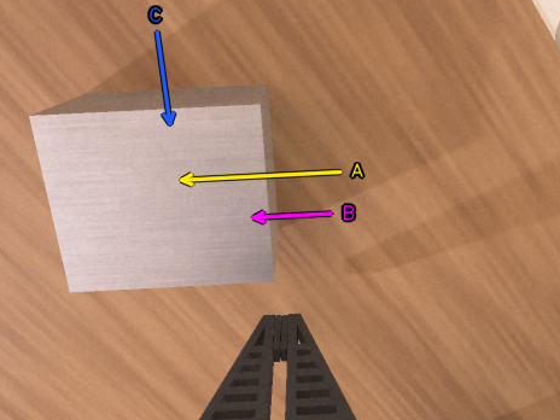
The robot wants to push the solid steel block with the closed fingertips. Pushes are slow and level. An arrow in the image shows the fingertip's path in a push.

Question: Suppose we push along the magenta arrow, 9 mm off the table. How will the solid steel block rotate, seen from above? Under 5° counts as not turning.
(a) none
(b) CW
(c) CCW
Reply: b
